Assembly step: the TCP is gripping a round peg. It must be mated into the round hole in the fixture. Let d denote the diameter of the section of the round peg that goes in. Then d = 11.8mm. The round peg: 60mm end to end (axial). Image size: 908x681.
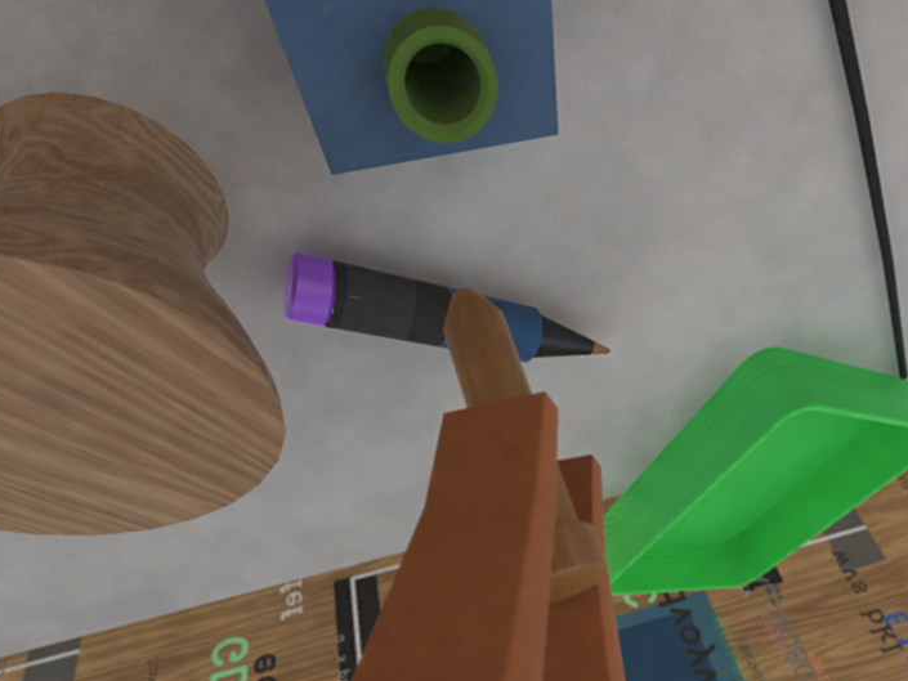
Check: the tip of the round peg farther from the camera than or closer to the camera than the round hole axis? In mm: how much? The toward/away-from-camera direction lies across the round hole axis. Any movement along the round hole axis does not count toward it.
30.3 mm farther
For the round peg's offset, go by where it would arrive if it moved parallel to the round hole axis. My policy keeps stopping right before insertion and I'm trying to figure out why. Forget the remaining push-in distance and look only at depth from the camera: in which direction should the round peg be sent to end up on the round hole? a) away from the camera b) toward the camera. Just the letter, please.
b
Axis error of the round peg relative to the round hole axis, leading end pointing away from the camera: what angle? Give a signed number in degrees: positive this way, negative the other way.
-8
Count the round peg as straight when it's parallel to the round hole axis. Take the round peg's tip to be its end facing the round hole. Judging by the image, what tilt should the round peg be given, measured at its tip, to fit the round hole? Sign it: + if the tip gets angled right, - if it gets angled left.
2°
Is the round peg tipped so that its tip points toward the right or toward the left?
Its tip points toward the left.
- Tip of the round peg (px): x=465, y=298
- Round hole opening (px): x=444, y=88
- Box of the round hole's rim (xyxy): [405, 45, 482, 127]
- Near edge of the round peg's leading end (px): x=462, y=288
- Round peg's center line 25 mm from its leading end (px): x=499, y=401
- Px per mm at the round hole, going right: 6.0
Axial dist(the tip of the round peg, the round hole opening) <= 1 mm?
No
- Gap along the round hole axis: 15.8 mm
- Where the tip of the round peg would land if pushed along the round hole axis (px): x=451, y=248
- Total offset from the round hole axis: 31.2 mm
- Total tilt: 8°
